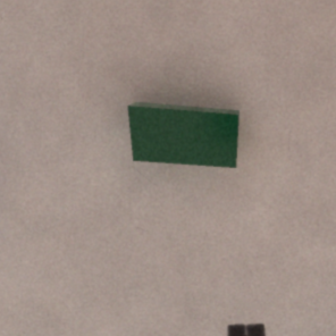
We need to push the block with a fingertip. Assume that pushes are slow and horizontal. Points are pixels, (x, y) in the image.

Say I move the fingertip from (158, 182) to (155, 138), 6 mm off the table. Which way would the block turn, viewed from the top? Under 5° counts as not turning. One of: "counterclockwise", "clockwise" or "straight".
clockwise
